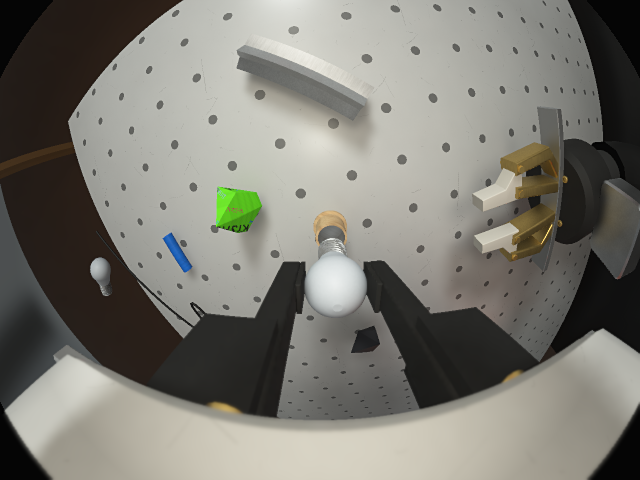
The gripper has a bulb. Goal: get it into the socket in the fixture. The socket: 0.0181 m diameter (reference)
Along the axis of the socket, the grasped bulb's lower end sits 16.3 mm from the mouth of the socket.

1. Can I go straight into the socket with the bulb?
Yes. It's lined up and straight, so slide it straight in.

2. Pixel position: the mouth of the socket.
[331, 238]

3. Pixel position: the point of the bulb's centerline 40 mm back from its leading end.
[336, 292]

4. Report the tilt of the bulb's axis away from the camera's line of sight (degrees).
29°

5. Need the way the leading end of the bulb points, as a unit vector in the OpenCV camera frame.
[0.00, -0.44, 0.90]

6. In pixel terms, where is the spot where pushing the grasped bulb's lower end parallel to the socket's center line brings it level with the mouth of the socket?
[330, 238]

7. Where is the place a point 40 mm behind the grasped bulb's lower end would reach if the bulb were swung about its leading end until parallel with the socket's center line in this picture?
[336, 292]
